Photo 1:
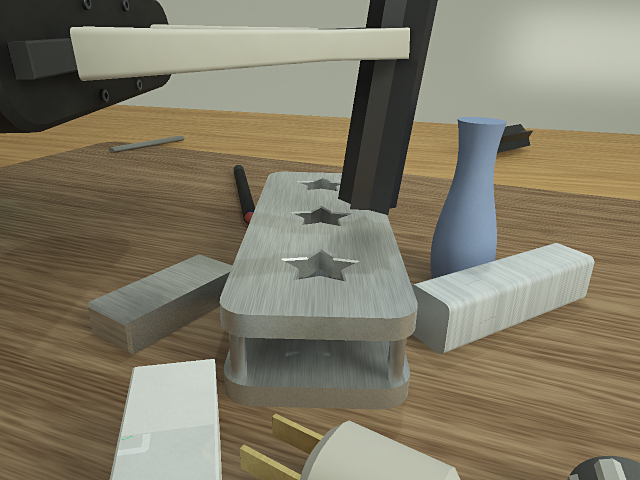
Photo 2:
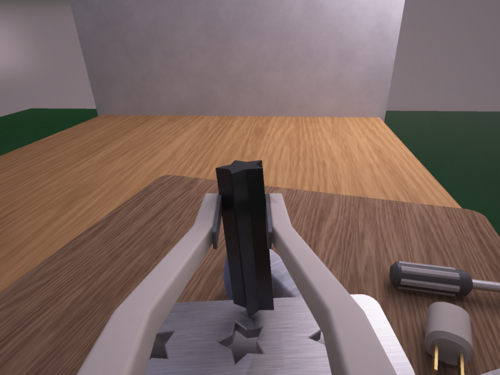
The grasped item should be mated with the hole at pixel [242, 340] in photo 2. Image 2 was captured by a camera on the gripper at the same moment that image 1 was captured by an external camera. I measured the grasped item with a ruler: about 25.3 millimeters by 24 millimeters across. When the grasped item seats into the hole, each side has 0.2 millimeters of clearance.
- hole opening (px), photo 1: (320, 216)
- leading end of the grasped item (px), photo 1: (367, 205)
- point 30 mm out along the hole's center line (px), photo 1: (322, 148)
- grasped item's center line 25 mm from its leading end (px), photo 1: (378, 146)
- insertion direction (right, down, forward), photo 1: [-0.03, 0.92, 0.38]
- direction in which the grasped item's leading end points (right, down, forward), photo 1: [-0.15, 0.93, 0.32]
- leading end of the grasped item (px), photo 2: (255, 302)
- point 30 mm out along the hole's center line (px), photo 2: (240, 301)
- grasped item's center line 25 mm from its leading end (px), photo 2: (251, 267)
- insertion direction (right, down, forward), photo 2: [0.03, 0.89, 0.45]
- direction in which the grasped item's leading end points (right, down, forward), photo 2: [0.09, 0.94, 0.34]
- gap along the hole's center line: 8.2 mm
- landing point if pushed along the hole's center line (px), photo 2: (255, 311)
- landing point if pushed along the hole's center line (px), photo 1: (366, 223)

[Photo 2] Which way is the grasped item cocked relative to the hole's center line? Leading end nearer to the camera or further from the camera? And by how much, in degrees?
7° nearer

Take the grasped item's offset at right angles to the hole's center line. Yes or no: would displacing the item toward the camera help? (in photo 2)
Yes

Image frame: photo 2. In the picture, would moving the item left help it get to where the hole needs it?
Yes

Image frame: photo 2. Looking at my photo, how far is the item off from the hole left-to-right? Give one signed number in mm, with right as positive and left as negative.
+8.3 mm

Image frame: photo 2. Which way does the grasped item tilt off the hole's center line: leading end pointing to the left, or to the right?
right

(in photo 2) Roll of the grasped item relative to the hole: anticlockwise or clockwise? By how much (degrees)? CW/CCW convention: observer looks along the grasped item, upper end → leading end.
2° clockwise
